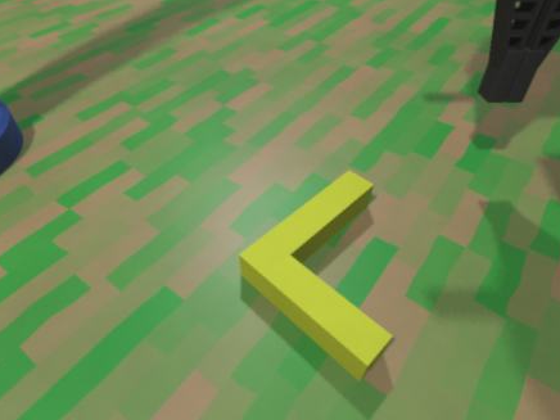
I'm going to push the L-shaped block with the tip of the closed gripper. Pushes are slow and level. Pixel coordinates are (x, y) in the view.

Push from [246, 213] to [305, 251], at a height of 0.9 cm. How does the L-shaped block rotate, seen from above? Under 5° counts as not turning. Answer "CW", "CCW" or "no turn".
no turn
